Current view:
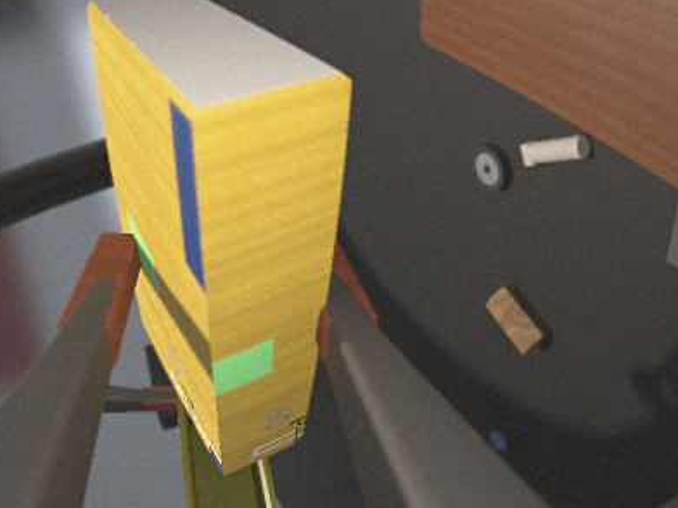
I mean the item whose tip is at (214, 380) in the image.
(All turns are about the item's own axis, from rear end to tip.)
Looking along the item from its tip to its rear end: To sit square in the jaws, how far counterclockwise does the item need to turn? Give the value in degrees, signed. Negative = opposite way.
24
